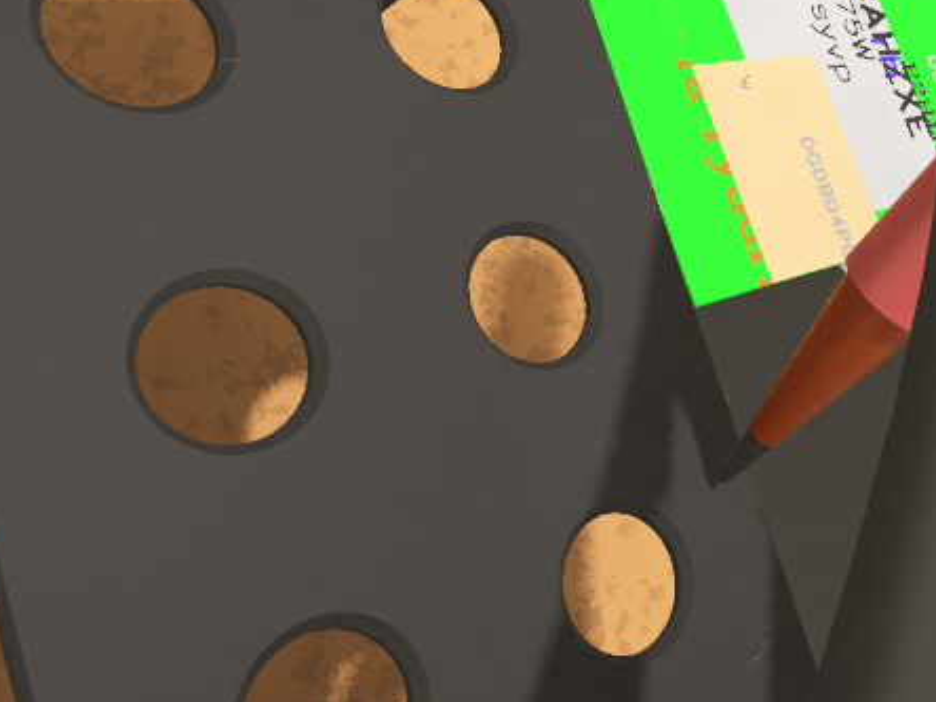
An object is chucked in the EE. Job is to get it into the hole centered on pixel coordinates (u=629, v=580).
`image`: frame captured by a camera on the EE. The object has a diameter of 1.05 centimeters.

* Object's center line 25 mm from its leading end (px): (893, 290)
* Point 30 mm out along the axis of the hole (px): (879, 498)
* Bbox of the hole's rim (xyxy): [568, 509, 685, 653]
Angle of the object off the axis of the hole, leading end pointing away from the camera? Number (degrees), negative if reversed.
-14
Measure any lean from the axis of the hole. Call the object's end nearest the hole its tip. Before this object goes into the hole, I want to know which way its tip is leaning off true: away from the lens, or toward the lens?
Toward the lens
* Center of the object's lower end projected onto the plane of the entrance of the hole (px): (713, 482)
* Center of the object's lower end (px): (722, 479)
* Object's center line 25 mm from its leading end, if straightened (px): (917, 407)
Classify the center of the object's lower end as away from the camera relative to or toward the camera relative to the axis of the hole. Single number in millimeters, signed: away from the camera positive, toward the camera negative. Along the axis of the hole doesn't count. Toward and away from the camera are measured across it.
11.7
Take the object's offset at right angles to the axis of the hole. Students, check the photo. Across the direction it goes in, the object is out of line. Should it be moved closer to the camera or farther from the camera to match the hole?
Closer
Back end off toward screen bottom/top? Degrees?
Toward screen top, 25°
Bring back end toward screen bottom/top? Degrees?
Toward screen bottom, 25°
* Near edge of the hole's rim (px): (571, 602)
